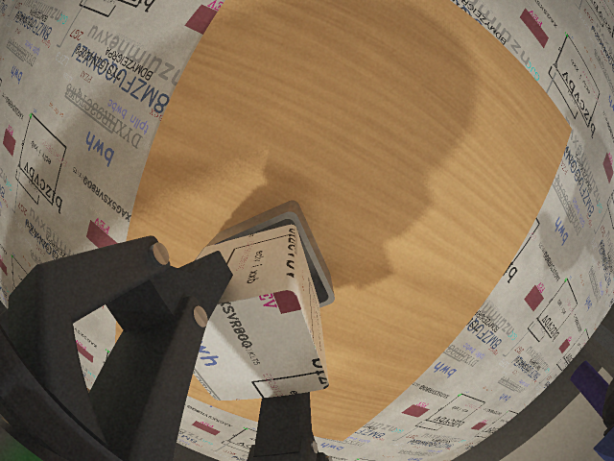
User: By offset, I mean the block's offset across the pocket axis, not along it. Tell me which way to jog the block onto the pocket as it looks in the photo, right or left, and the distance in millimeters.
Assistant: Right, 3 millimeters

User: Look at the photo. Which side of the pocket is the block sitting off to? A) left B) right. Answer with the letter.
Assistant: A

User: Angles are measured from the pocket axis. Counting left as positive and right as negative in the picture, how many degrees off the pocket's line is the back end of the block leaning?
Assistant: -2°

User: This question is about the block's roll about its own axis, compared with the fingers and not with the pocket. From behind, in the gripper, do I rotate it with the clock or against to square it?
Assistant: against

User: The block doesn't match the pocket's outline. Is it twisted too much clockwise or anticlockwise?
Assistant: clockwise

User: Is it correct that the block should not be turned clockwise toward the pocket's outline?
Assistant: Yes

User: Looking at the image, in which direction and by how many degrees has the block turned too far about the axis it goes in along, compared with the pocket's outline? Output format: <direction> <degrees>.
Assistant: clockwise 9

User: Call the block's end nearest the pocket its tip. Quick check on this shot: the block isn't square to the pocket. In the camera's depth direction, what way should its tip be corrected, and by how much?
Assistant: Away from the camera, 2°

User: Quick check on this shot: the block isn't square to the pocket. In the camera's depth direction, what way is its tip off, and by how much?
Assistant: Toward the camera, 2°
